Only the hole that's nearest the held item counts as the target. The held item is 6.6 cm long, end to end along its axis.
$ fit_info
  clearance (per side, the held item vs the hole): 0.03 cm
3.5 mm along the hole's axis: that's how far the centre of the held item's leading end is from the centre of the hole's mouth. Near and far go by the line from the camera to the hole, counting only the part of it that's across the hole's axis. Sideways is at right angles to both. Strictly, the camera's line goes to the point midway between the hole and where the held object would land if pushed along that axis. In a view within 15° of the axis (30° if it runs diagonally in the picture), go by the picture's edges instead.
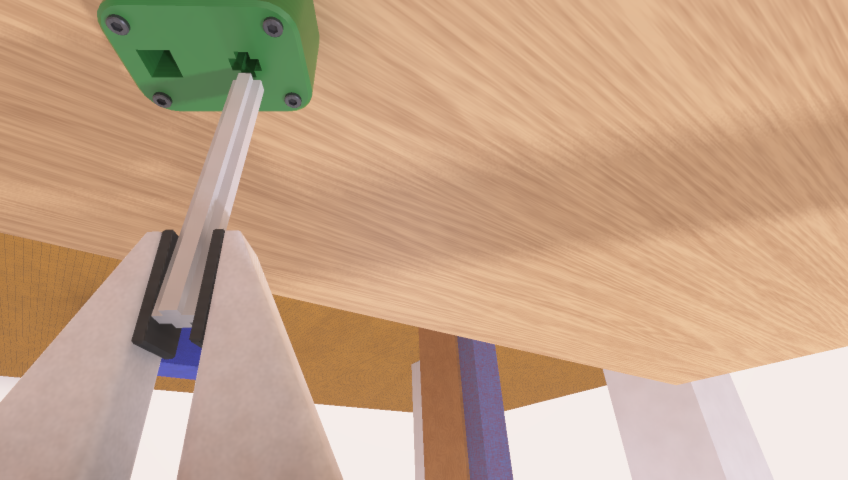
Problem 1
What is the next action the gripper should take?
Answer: Tilt the held item's tail end 3° further from the camera, pivoting on its tip. Move the held item 0.002 m to the left and 0.003 m nearer to the camera. Then slide it straight in.
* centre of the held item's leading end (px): (248, 85)
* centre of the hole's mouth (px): (245, 64)
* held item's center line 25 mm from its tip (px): (228, 151)
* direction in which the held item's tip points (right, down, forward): [-0.06, -0.81, 0.58]
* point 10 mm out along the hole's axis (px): (238, 90)
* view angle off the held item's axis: 39°
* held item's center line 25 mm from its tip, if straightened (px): (230, 156)
